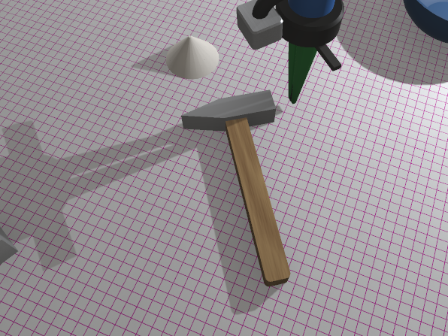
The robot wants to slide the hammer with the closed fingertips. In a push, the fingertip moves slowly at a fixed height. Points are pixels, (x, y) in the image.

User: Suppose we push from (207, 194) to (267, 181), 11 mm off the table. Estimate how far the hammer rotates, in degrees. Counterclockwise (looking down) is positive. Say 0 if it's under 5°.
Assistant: 19
